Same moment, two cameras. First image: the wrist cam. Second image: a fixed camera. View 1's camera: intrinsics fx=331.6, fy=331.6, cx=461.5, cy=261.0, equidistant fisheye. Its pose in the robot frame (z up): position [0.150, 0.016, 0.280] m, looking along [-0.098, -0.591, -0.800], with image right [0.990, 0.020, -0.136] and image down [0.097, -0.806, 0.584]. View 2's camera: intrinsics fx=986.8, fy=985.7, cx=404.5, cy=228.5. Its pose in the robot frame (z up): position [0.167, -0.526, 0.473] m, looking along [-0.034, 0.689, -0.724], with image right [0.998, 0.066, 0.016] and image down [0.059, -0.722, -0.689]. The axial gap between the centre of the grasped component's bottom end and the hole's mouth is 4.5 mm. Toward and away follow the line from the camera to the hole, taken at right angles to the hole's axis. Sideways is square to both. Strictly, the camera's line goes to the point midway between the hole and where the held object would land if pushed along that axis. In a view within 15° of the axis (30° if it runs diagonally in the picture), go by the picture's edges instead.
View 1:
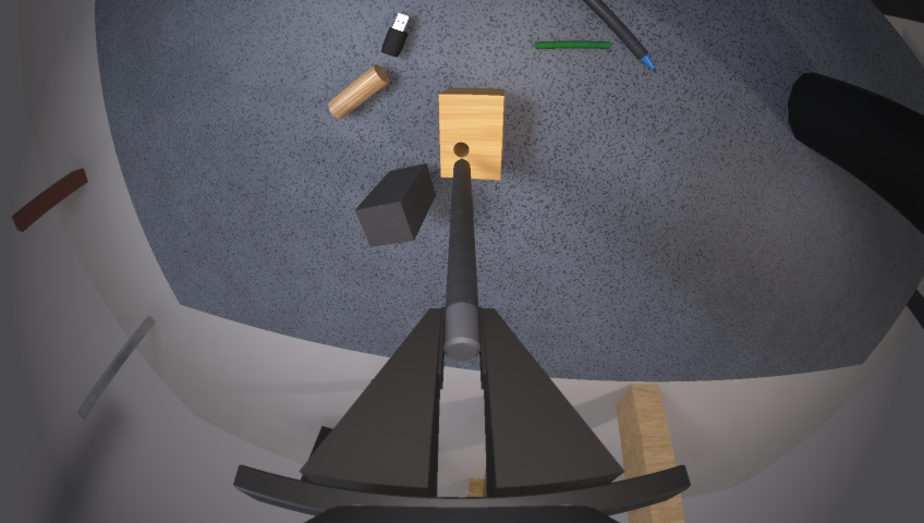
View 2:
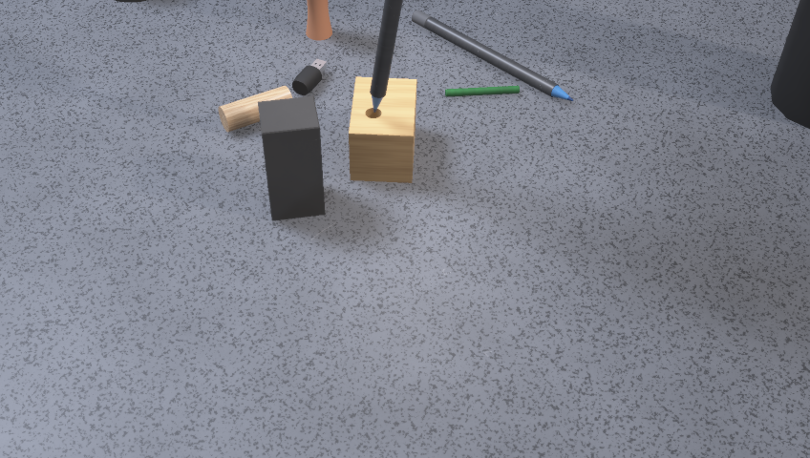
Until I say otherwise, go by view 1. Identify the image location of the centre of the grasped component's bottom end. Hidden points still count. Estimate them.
(461, 158)
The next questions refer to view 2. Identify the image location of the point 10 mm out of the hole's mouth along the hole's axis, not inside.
(373, 100)
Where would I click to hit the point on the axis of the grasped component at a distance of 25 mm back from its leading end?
(379, 81)
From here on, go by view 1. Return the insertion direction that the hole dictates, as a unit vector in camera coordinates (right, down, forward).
[0.14, -0.58, 0.80]
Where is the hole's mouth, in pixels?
(461, 149)
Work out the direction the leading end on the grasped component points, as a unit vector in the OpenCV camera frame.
[0.00, -0.60, 0.80]
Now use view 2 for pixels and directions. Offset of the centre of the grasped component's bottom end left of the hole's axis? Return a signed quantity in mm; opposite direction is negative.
-0.7
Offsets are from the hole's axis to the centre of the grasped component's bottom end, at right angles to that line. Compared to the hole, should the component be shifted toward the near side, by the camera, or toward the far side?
Toward the far side, 4.6 mm.
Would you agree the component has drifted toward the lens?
Yes
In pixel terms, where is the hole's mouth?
(373, 113)
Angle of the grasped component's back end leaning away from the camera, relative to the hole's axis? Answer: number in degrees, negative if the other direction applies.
-1.3
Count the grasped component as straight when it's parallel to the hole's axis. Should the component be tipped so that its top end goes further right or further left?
left
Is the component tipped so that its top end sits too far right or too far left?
right
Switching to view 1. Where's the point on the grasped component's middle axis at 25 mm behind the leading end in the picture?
(461, 172)
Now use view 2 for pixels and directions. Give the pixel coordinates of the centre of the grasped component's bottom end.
(374, 112)
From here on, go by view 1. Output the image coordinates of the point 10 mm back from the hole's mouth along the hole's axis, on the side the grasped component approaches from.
(459, 154)
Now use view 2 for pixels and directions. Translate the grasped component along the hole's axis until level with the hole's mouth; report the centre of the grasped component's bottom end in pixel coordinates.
(374, 117)
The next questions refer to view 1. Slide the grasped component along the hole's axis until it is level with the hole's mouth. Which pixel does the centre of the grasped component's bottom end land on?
(462, 156)
